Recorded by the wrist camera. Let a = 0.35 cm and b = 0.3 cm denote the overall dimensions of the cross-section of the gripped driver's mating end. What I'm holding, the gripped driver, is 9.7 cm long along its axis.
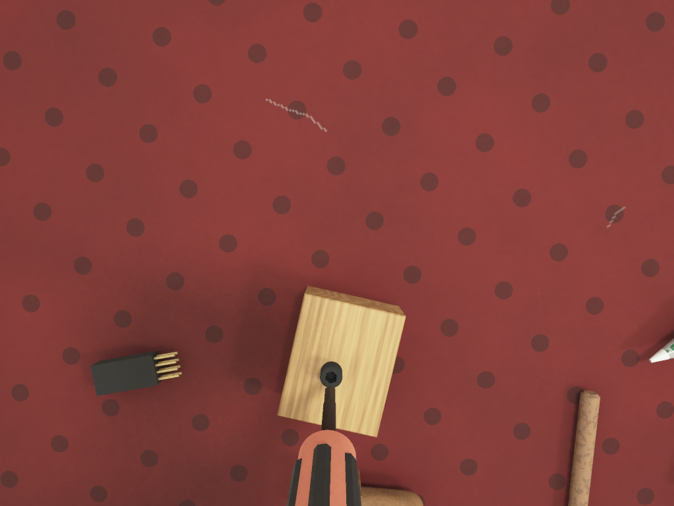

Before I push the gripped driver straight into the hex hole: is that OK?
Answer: No. Twist the gripped driver 13 deg clockwise, as seen from its back end. Then push it straight in.
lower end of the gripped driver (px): (330, 391)
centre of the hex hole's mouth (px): (331, 377)
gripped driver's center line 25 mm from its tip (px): (328, 431)
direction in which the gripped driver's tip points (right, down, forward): [0.00, -0.07, 1.00]
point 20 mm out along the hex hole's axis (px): (330, 403)
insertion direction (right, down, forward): [0.00, -0.07, 1.00]
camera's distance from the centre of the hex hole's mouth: 14.7 cm
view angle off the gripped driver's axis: 21 deg
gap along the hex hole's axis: 11.0 mm
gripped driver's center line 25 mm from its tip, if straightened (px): (328, 431)
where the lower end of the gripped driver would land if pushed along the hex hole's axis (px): (330, 377)
